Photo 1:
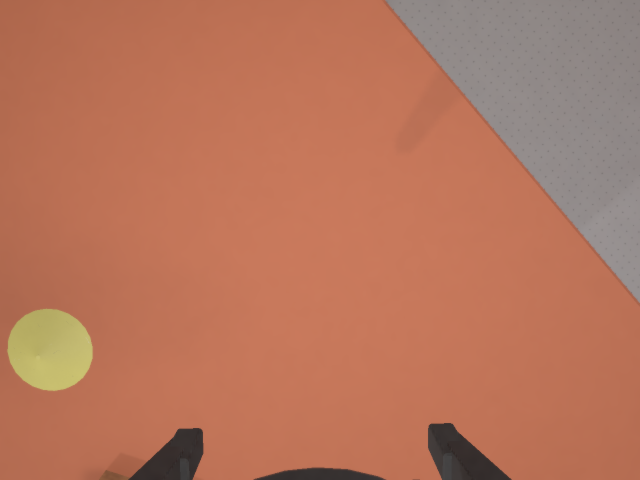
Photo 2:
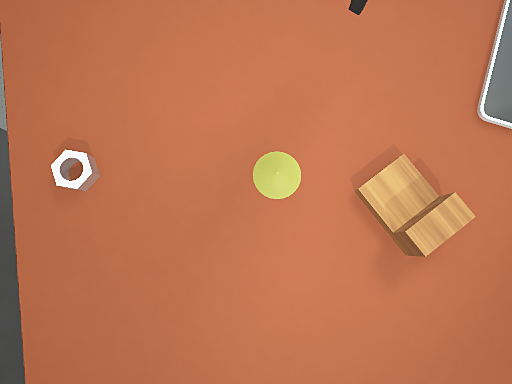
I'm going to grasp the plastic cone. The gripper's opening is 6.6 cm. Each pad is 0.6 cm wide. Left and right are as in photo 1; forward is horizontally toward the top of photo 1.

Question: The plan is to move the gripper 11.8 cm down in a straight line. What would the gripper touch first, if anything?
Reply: The table
